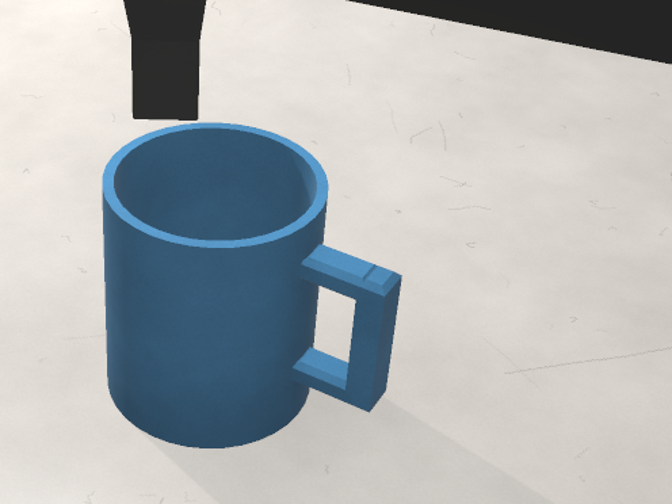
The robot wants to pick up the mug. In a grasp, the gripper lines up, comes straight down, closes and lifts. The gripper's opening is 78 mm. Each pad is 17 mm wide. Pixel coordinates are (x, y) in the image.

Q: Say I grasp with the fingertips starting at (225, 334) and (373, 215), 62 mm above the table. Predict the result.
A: It's held firmly, and lifts cleanly.
